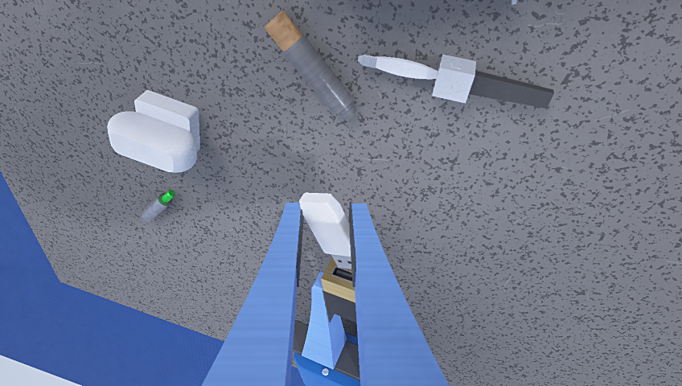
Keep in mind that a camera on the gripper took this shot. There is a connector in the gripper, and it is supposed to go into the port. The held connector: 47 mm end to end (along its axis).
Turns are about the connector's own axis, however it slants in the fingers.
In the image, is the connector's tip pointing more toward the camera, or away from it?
Away

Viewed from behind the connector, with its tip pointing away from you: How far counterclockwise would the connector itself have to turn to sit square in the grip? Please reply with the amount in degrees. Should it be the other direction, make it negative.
26

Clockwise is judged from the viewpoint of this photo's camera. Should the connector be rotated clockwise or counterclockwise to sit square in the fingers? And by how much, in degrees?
Counterclockwise, 26°
